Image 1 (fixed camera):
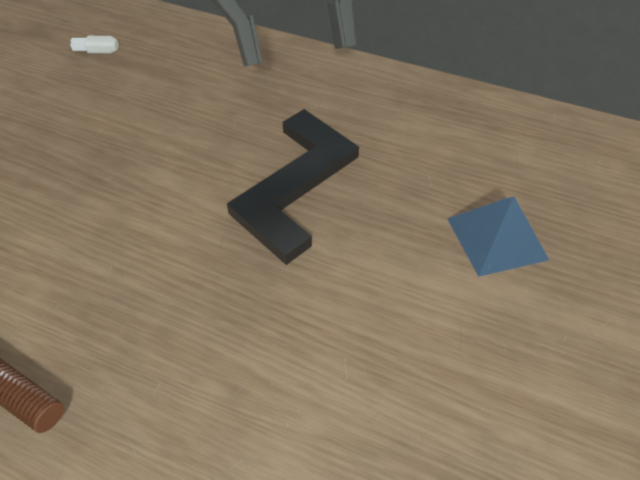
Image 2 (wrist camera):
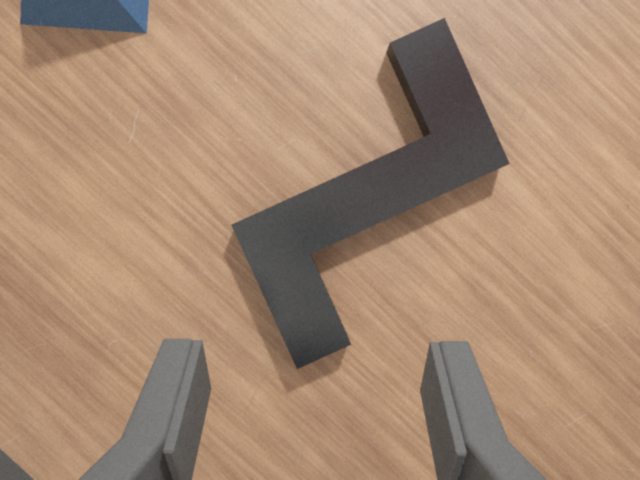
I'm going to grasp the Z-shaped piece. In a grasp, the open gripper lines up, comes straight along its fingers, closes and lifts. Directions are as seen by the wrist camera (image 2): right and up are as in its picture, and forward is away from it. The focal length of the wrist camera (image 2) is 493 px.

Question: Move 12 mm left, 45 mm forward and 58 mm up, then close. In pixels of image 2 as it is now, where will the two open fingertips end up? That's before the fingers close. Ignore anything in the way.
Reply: [202, 179] and [367, 181]

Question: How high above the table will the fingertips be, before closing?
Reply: 33 mm

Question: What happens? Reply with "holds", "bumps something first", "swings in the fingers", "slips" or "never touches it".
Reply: never touches it

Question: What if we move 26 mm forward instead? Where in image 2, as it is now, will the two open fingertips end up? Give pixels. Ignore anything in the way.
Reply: [224, 345] and [408, 347]

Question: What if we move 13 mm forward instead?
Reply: [216, 353] and [415, 355]
